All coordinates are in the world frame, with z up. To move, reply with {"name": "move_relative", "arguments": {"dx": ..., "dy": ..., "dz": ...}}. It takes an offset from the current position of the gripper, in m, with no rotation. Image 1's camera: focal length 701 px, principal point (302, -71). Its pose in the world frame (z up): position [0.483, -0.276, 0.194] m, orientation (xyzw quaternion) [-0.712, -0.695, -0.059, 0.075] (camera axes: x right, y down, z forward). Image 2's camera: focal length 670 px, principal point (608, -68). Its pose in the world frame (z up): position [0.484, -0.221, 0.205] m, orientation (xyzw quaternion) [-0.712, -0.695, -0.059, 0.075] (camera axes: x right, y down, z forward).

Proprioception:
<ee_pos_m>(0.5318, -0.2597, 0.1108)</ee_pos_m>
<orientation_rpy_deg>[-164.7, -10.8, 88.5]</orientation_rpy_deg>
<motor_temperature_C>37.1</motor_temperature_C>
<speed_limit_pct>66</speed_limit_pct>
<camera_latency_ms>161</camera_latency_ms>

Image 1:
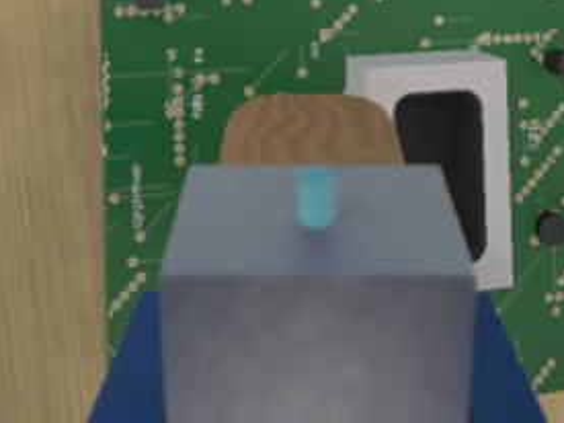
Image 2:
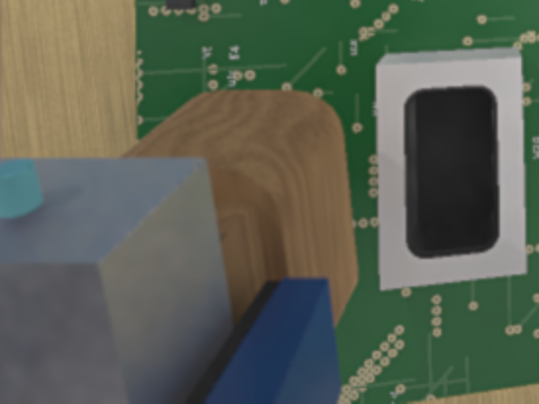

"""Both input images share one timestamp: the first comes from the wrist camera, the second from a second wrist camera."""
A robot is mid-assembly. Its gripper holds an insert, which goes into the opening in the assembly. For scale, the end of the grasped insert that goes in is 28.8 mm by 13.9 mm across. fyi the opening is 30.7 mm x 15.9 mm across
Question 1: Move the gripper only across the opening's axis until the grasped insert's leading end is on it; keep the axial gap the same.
{"name": "move_relative", "arguments": {"dx": 0.0060, "dy": 0.0255, "dz": 0.0000}}
